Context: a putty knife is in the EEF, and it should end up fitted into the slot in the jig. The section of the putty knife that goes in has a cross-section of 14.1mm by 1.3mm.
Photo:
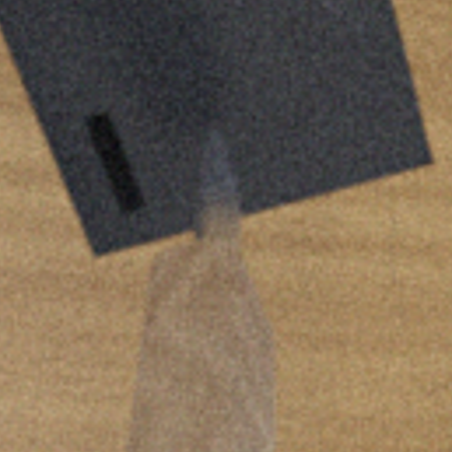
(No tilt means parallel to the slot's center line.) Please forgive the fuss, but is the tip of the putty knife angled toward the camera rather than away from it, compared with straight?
Yes
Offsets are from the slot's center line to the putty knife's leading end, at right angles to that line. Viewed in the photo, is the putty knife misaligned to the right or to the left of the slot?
Right
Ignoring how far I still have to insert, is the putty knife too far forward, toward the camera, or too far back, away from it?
It's too far forward.
